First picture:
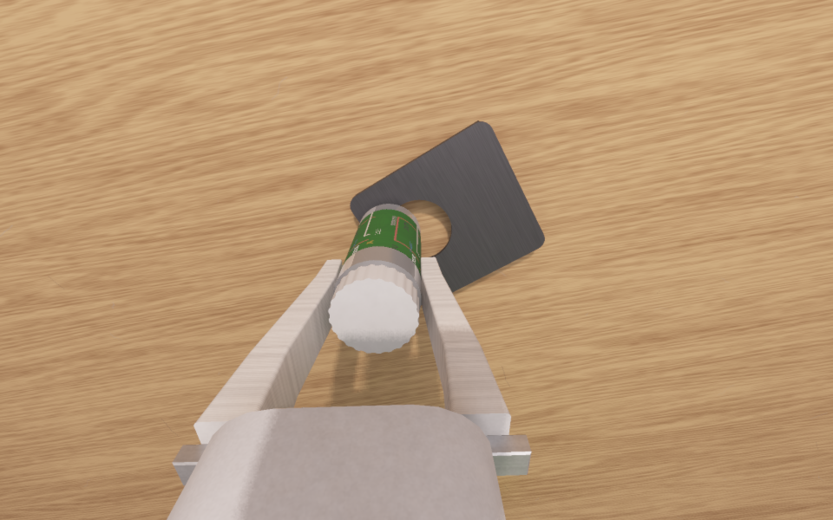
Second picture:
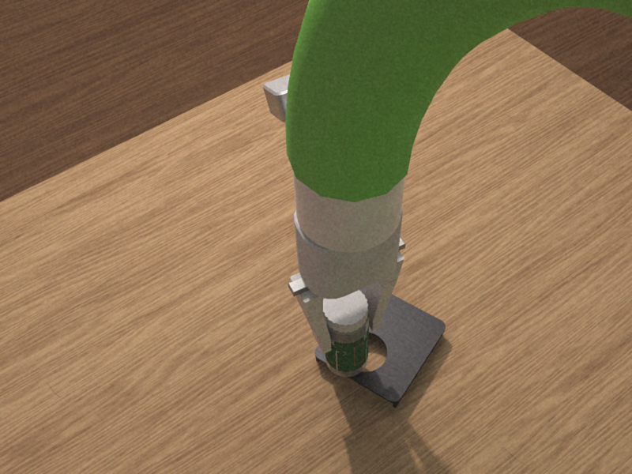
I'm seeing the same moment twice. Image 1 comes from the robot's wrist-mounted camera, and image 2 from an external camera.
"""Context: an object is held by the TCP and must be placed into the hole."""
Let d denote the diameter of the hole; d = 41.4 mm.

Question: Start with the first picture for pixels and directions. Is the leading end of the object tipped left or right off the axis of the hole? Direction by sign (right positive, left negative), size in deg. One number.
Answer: 1

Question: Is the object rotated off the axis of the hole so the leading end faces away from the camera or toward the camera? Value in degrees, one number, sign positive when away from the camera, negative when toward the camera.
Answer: 0
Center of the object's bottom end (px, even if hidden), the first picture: (389, 232)
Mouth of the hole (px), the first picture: (419, 231)
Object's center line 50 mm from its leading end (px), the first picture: (383, 268)
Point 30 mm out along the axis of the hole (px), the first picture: (420, 250)
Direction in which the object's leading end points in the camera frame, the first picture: [0.00, -0.44, 0.90]
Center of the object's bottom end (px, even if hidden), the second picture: (346, 358)
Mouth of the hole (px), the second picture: (364, 351)
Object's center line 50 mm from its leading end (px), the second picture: (345, 331)
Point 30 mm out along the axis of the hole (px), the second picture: (365, 335)
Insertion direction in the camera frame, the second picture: [0.04, 0.61, 0.79]
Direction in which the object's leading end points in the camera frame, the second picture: [0.05, 0.60, 0.80]
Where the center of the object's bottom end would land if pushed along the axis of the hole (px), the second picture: (346, 359)
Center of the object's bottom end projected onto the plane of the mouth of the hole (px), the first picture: (390, 231)

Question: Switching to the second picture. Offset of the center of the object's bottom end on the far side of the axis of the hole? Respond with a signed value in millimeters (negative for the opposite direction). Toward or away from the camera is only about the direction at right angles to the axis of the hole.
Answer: -9
